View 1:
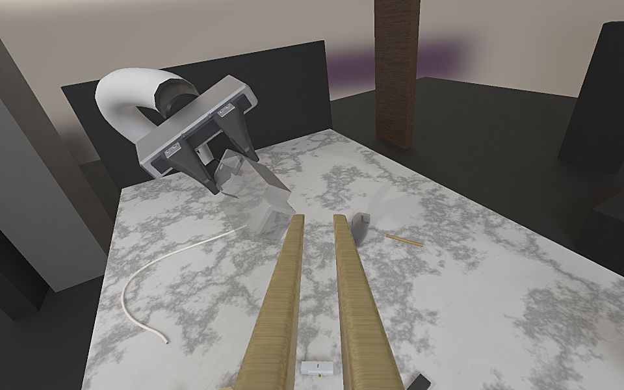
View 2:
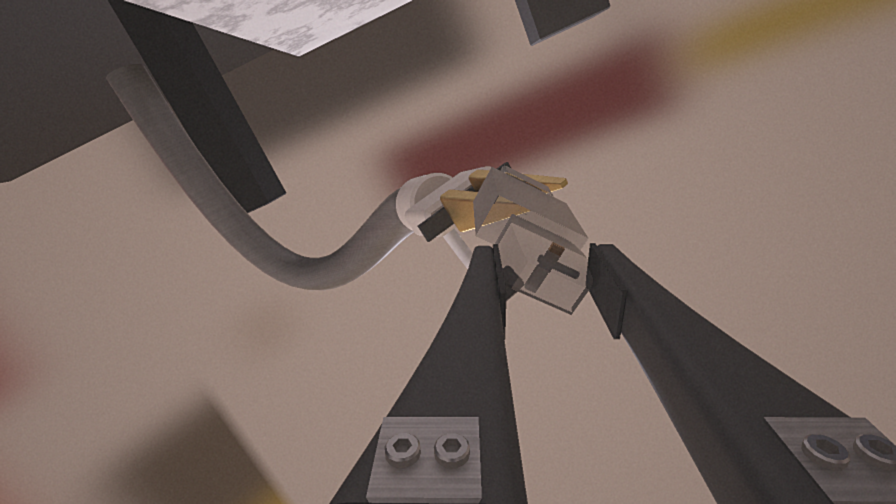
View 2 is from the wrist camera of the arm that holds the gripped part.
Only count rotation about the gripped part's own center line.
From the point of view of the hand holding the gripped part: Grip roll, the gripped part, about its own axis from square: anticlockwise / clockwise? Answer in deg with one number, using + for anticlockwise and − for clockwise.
-27
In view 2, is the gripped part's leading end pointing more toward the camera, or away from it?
away
